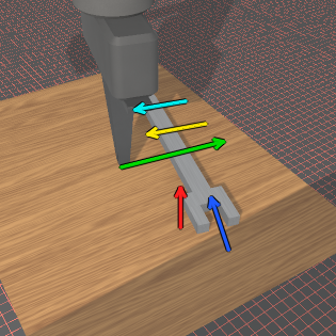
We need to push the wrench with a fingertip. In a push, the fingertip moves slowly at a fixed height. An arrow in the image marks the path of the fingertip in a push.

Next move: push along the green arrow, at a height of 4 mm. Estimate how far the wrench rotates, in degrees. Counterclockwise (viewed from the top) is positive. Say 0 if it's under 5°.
-26
